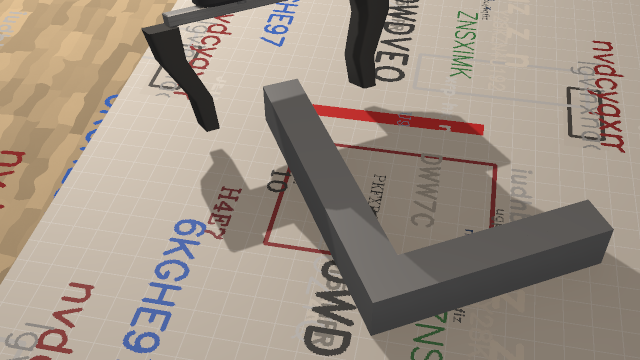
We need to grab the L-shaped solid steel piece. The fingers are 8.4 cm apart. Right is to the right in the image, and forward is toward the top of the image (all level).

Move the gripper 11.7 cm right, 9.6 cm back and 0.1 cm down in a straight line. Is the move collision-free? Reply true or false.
false
